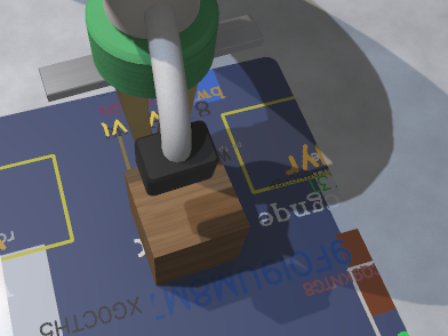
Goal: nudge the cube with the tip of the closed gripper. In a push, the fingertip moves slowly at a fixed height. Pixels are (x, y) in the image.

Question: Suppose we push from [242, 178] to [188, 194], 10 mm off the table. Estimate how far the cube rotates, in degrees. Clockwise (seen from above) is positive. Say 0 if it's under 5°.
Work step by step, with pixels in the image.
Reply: In the image, it goes mostly left.
The center of mass is at [184, 217]. Projected to the push's height, it's at [183, 229].
The push's line passes above the center of mass.
Pushing left, above the center of mass, turns it counterclockwise.
Answer: -29
